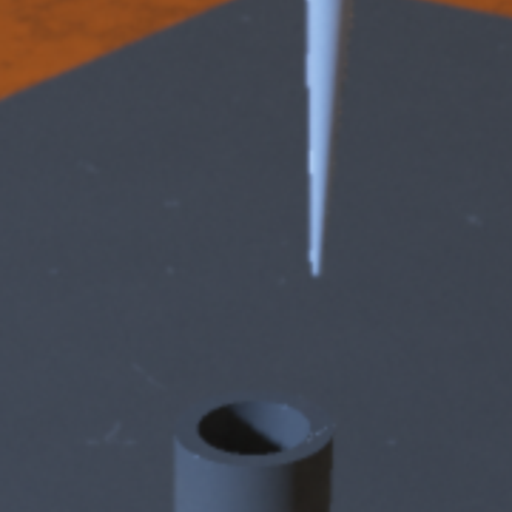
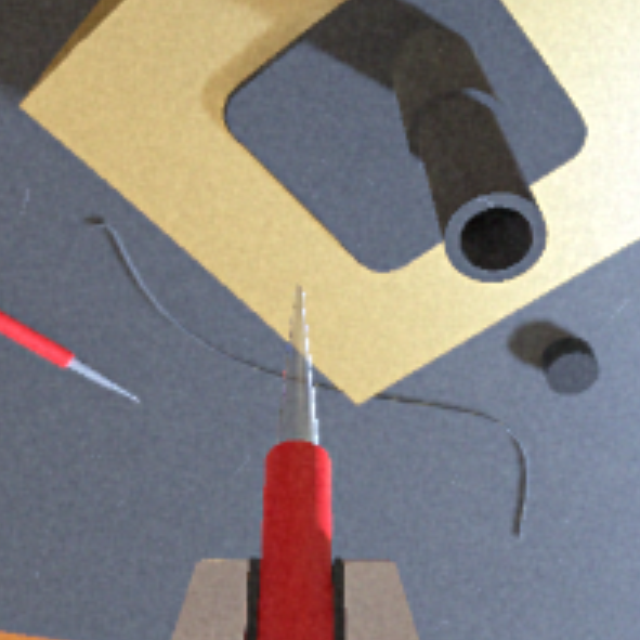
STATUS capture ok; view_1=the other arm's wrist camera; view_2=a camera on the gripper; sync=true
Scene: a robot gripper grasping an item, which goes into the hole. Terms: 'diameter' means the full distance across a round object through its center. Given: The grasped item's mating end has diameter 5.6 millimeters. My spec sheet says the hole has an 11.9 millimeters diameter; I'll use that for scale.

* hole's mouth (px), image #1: (253, 427)
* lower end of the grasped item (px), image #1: (317, 273)
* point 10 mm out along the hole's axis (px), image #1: (255, 341)
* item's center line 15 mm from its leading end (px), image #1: (323, 148)
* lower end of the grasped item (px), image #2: (298, 287)
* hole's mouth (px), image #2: (496, 239)
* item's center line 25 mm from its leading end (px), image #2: (297, 391)
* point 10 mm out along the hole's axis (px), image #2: (508, 274)
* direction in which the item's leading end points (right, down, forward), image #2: [0.00, -0.72, 0.69]
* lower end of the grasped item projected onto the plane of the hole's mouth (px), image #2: (299, 275)
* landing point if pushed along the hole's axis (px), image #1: (316, 300)
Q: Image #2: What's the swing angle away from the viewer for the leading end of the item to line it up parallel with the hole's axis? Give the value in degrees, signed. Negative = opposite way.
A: -1
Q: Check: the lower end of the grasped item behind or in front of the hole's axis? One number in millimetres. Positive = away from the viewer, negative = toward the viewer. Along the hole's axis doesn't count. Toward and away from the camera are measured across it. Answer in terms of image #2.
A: 1.5
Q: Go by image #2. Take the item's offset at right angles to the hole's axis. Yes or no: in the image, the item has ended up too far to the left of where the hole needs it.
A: Yes
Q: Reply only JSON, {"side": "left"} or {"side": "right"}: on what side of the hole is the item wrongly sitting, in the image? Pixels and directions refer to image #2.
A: {"side": "left"}
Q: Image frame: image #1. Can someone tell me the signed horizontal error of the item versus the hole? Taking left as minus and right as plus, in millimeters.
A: +6.5 mm
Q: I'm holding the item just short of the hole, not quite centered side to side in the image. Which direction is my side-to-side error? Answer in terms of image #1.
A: Rightward.
